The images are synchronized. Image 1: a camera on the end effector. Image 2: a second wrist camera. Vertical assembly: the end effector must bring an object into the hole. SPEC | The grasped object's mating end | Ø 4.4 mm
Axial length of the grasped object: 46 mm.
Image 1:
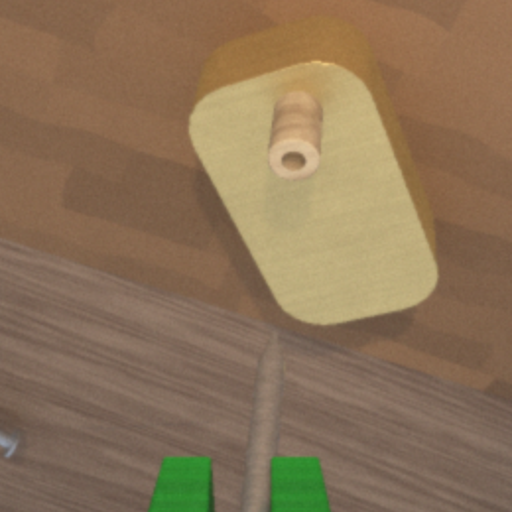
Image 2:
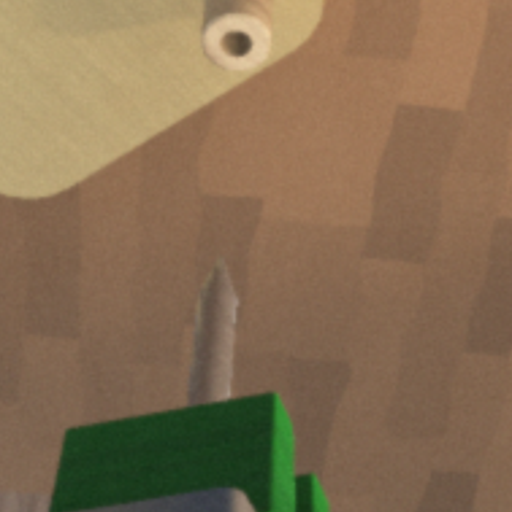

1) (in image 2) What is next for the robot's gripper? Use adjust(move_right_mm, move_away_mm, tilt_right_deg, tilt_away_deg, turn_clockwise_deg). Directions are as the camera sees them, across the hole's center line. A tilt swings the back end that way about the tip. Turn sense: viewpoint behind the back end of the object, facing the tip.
adjust(0.5, 0.3, 1, 0, 0)
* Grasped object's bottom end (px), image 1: [274, 332]
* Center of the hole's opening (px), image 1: [293, 161]
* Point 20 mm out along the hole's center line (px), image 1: [287, 228]
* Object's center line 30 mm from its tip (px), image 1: [257, 500]
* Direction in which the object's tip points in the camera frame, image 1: [0.08, -0.66, 0.75]
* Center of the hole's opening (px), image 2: [236, 43]
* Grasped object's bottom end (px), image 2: [220, 258]
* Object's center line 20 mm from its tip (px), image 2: [208, 392]
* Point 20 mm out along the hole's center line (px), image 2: [231, 129]
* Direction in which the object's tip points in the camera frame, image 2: [0.05, -0.59, 0.81]
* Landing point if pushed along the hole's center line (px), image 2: [233, 42]
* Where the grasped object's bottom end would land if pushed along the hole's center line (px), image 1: [291, 162]
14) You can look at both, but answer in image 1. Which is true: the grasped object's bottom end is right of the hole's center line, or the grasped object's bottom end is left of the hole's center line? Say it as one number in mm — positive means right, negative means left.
-0.4
